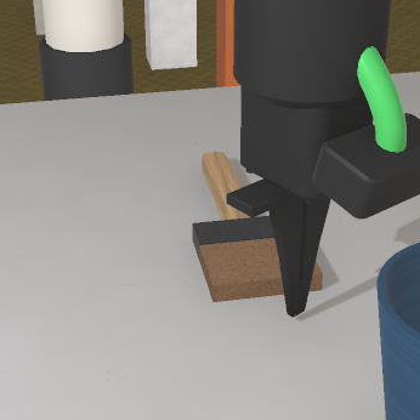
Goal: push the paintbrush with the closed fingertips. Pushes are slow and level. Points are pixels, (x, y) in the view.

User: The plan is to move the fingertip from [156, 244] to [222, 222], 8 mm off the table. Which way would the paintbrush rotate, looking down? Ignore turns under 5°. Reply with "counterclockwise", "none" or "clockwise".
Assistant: clockwise
